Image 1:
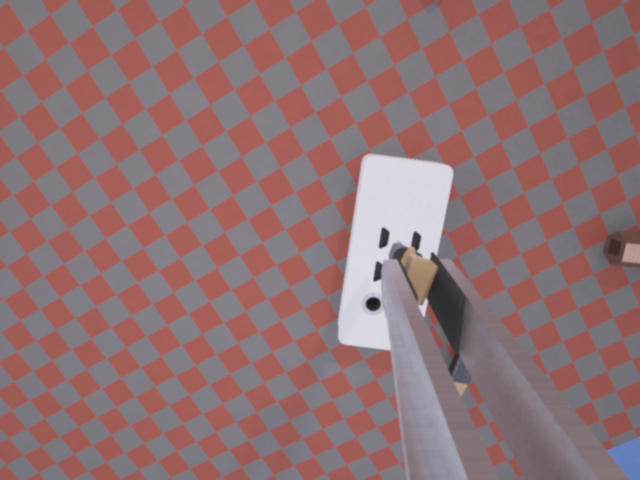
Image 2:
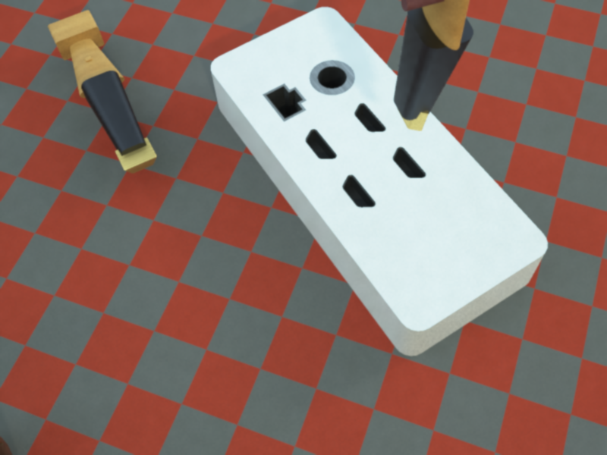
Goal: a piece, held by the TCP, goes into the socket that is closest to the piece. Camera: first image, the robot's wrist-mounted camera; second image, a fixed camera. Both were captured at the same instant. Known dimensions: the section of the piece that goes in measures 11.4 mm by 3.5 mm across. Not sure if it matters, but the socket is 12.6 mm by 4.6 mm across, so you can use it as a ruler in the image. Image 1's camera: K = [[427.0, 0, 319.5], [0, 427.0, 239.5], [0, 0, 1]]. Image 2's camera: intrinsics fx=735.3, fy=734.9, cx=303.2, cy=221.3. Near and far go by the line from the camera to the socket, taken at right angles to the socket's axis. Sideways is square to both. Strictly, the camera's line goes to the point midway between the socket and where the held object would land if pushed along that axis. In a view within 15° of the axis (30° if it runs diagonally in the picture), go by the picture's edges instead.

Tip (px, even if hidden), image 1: x=396, y=250
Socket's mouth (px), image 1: x=384, y=238
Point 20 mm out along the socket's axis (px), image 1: x=388, y=247
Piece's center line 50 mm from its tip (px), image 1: x=410, y=270
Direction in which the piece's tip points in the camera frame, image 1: [0.07, -0.14, 0.99]
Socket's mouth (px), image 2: x=407, y=164
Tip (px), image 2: x=407, y=116
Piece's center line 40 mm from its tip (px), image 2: x=442, y=16
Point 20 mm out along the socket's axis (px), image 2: x=413, y=124
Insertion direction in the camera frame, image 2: [0.03, 0.49, 0.87]
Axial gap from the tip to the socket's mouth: 26.8 mm
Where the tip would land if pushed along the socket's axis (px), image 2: x=399, y=170
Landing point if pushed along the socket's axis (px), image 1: x=390, y=237

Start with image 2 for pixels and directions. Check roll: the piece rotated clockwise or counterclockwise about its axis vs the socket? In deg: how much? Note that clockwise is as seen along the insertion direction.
Clockwise, 10.8°

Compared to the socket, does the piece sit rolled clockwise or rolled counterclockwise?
Clockwise

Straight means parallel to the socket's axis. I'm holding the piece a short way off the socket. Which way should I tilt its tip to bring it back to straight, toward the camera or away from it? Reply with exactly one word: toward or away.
toward

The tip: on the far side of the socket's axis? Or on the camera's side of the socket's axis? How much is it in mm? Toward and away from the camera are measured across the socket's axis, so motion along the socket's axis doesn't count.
Camera's side, 2.8 mm

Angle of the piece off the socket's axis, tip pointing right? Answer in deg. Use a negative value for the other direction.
-6.5

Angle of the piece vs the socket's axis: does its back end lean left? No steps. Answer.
No

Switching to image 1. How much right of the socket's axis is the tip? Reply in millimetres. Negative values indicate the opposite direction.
3.2

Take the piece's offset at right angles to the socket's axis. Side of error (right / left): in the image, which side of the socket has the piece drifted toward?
Right
